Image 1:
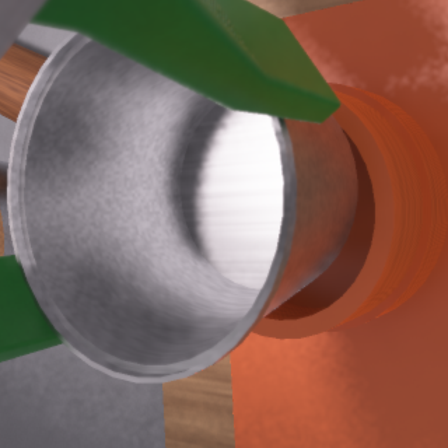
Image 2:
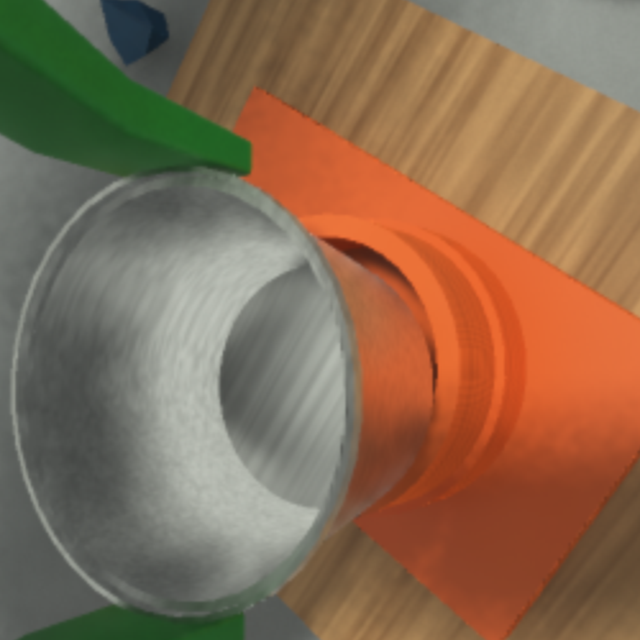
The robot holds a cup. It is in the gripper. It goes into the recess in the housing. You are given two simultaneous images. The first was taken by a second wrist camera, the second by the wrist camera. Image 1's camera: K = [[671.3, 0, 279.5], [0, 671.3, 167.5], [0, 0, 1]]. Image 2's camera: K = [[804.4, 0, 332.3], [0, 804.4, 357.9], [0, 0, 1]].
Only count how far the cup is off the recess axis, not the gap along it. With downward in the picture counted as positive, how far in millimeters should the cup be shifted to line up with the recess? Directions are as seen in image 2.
-3.7 mm
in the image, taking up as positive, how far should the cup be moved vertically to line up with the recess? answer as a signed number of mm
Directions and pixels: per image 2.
+3.7 mm
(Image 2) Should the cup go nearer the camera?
No
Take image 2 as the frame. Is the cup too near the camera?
Yes
